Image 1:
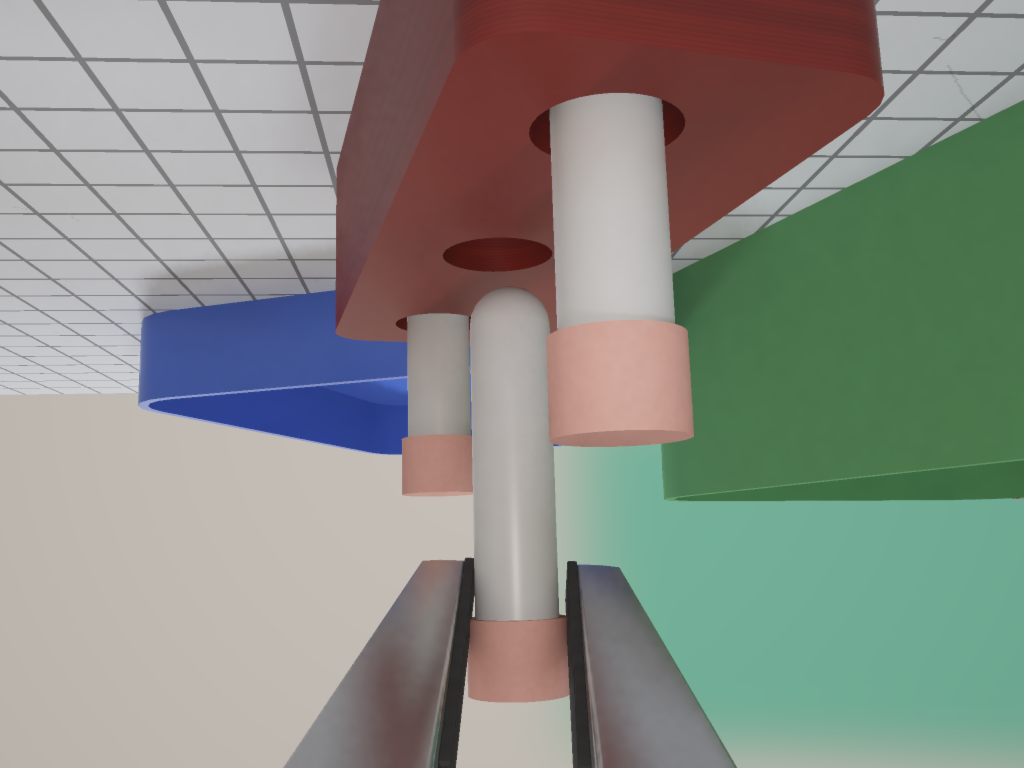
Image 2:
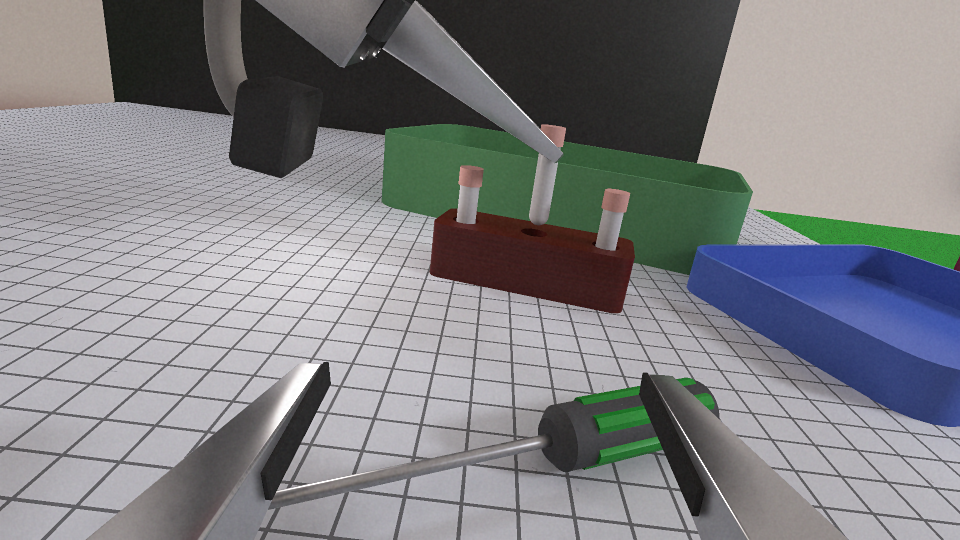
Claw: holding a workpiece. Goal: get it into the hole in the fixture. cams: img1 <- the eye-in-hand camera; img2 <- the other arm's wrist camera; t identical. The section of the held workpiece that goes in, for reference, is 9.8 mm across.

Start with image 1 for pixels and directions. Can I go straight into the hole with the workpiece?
Yes. It's lined up and straight, so push it straight in.
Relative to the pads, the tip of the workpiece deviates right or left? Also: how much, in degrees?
Left, 3.3 deg
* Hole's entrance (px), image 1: [497, 255]
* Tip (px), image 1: [508, 288]
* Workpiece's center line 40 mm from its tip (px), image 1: [517, 621]
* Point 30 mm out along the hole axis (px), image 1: [503, 501]
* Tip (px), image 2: [537, 224]
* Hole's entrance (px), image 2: [534, 232]
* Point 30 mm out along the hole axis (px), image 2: [543, 173]
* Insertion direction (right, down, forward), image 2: [-0.12, 0.93, 0.35]
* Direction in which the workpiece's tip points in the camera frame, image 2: [-0.12, 0.93, 0.35]
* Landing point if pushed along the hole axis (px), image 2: [536, 232]
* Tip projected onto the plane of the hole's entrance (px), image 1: [507, 258]
